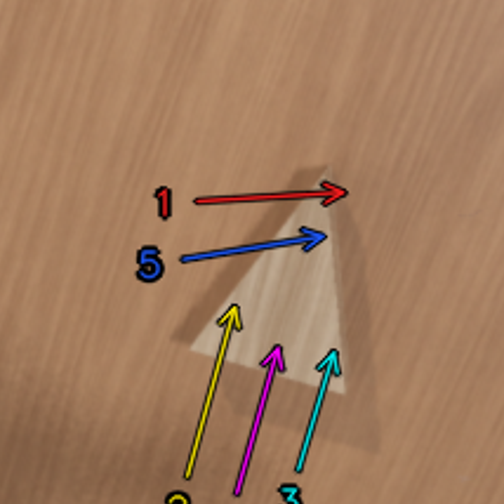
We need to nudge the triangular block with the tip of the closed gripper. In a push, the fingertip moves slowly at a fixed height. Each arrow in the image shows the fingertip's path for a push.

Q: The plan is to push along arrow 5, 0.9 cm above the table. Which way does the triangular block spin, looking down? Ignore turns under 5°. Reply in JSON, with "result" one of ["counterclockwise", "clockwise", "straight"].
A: {"result": "clockwise"}
